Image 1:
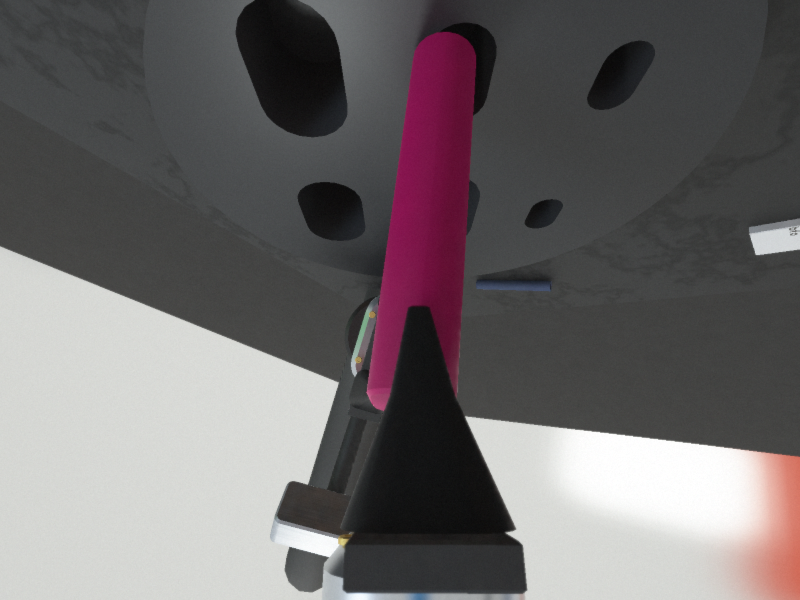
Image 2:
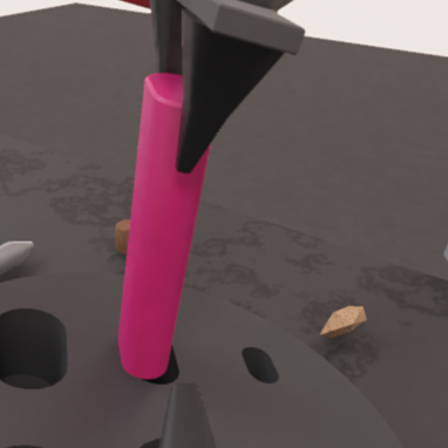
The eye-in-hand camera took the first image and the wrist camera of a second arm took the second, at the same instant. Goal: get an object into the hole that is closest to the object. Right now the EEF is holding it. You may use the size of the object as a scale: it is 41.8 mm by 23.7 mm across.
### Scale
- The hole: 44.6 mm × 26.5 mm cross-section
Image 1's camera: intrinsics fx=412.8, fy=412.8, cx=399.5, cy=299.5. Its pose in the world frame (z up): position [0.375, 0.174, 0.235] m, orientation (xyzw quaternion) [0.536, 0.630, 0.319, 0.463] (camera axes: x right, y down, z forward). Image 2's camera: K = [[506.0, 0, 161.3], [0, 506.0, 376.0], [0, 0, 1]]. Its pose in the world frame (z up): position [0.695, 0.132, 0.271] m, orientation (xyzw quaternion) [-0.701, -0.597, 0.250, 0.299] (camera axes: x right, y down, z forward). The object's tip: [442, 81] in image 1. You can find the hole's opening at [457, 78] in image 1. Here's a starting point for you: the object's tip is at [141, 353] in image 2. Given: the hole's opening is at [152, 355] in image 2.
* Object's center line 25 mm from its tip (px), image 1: [437, 129]
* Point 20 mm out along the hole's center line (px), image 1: [460, 116]
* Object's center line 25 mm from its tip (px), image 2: [147, 315]
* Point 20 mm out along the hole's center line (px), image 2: [161, 326]
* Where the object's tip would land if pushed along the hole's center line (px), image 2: [141, 355]
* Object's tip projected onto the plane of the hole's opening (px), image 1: [442, 79]
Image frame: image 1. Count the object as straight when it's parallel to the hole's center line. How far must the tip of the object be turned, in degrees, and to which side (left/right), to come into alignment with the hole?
6 degrees, left
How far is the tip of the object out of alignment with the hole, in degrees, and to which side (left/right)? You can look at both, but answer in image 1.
6 degrees, right
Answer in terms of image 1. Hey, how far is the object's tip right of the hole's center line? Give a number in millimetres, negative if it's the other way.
-6
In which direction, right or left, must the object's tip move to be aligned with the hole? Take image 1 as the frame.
Right
